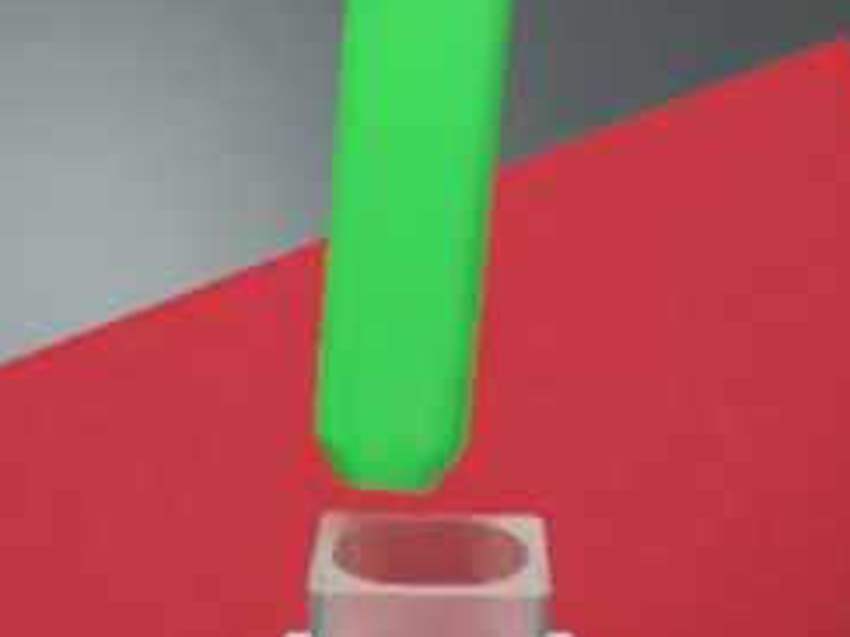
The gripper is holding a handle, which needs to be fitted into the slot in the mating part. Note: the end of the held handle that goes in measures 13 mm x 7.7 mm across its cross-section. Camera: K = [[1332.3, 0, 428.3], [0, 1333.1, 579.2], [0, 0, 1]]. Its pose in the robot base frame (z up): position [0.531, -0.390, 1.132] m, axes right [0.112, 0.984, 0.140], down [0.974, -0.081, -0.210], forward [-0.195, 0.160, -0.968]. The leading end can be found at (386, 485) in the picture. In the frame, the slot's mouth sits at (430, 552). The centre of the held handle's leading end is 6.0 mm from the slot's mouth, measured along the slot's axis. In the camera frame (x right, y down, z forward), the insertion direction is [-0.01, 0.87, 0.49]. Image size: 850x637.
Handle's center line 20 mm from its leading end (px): (407, 247)
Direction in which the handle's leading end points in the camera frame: [-0.10, 0.97, 0.23]
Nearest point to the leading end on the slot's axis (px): (431, 490)
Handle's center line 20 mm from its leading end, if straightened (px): (384, 255)
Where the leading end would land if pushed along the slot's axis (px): (386, 546)
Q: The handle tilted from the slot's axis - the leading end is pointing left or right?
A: Left
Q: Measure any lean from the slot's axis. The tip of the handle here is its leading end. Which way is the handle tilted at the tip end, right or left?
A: Left
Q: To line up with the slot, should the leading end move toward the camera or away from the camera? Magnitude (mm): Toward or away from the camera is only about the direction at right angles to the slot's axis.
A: 1.1 mm toward
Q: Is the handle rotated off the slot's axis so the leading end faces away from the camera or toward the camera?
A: Toward
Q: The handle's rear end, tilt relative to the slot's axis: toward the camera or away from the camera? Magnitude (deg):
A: 16° away
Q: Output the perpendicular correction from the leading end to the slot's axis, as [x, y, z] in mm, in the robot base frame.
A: [1.1, 3.6, 1.3]
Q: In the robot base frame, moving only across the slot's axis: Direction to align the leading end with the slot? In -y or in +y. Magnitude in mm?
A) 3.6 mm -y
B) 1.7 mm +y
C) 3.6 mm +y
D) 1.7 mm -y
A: C
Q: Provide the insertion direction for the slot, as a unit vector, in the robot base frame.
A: [0.75, 0.00, -0.66]
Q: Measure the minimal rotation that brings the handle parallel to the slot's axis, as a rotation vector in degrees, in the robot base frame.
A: [5, 15, 6]
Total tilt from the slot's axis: 16°
